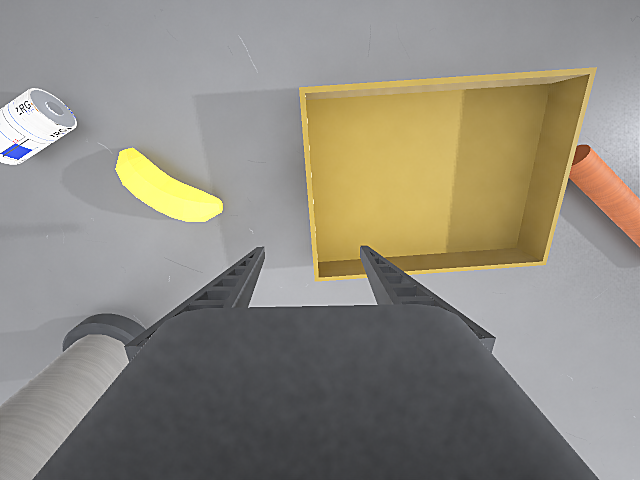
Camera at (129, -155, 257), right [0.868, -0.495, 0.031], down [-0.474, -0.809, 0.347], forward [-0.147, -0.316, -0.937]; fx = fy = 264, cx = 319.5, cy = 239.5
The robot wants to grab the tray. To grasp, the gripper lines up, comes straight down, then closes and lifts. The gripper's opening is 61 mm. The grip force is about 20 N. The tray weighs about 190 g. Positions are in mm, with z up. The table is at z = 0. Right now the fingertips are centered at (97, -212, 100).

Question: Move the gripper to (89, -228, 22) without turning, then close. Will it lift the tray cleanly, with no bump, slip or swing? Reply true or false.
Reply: true

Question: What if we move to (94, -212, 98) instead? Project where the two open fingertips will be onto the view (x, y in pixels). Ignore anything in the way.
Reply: (261, 252) and (355, 251)

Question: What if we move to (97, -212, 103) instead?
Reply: (264, 254) and (360, 252)

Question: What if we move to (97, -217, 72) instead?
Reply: (274, 242) and (356, 241)

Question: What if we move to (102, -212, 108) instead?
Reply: (269, 253) and (369, 251)
